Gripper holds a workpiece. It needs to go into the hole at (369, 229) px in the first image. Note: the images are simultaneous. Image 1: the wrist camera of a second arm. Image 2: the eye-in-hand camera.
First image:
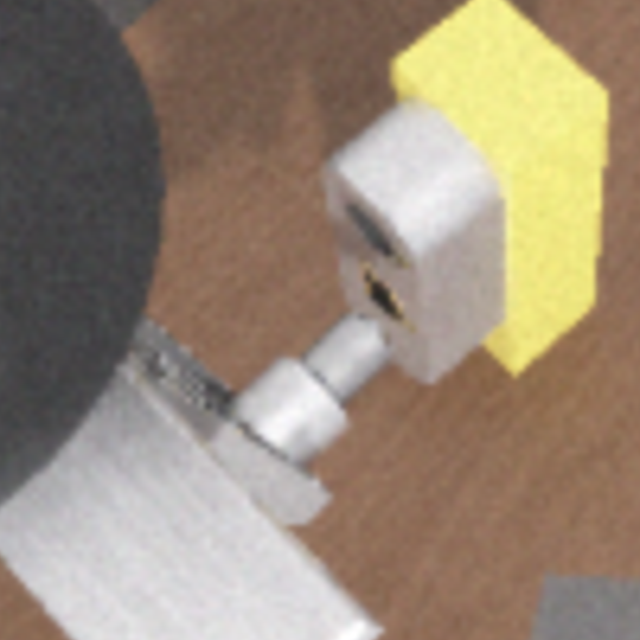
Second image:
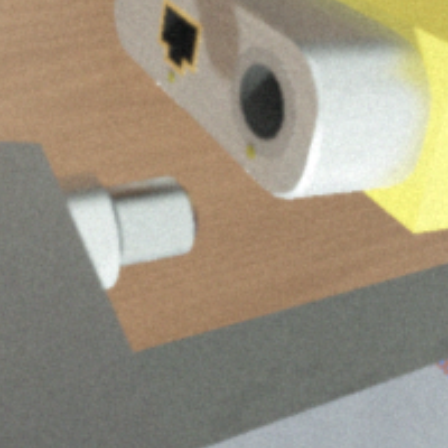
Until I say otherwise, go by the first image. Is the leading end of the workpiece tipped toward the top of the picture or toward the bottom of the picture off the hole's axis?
up

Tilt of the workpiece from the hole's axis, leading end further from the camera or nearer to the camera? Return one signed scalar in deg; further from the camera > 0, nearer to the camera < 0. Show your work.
If it were straight, the workpiece would be seen about 77° from end-on
It's seen about 76° from end-on
Its back end leans 77 - 76 = 1° nearer to the camera, so its leading end points further from the camera
=> 1

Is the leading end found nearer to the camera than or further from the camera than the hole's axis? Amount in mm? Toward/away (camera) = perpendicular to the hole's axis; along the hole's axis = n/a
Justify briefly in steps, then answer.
The first image: leading end at [376, 331], hole at [369, 229]
The second image: leading end at [185, 212], hole at [261, 101]
Let g be the gap along the axis, d the offset away from the first image's camera, and s the offset downward in the first image
s ≈ 13.3 mm
In the first image it looks 9.4 mm out along the axis: 0.97 g + 0.25 d - 0.01 s = 9.4
In the second image it looks 15.0 mm across the axis (down is positive): -0.78 d + 0.62 s = 15.0
Solving: g = 12.1 mm, d = -8.7 mm
=> nearer, 8.7 mm
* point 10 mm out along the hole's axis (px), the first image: [323, 267]
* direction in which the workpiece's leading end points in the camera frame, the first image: [0.66, -0.65, 0.37]
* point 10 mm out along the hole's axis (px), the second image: [202, 105]
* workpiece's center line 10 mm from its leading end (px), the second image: [122, 223]
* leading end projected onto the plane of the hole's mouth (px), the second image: [255, 204]
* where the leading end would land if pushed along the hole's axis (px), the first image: [432, 283]
